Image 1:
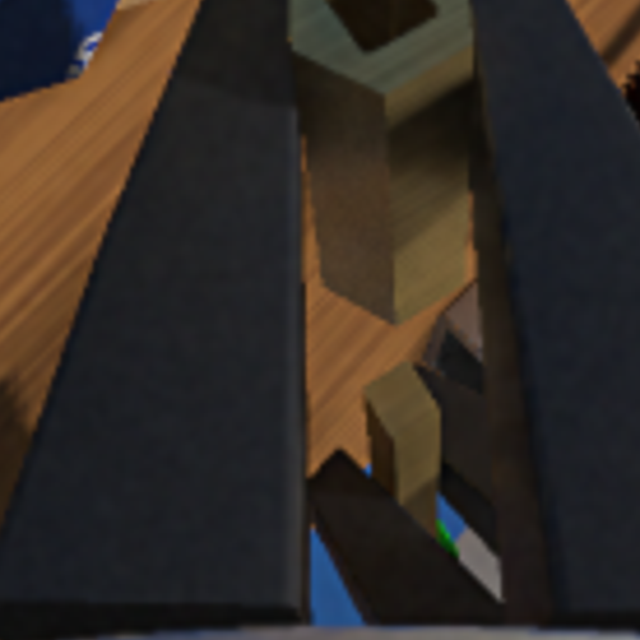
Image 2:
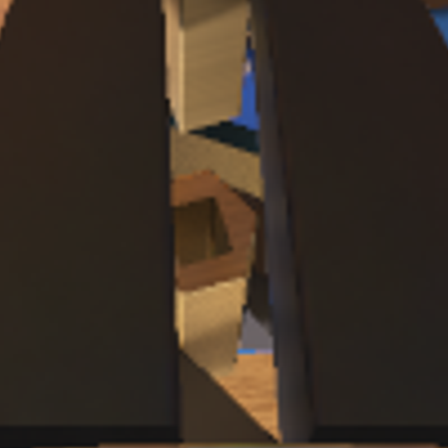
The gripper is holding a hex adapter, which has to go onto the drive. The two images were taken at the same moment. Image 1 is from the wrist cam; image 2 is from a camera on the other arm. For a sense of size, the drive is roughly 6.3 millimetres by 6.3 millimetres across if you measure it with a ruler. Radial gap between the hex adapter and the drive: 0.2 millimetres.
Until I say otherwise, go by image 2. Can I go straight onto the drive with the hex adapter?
Yes. It's lined up and straight, so slide it straight on.
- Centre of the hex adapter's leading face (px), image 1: (391, 245)
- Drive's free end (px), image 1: (400, 398)
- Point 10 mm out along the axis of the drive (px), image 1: (398, 366)
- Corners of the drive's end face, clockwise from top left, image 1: (361, 388), (407, 358), (439, 409), (392, 439)
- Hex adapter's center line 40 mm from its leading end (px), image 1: (379, 22)
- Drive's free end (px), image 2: (200, 93)
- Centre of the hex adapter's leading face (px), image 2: (197, 230)
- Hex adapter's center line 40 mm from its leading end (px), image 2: (193, 324)
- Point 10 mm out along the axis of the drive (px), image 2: (199, 131)
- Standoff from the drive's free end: 0.041 m
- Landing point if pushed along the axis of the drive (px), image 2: (202, 92)
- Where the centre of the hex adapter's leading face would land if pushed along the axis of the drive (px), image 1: (398, 399)
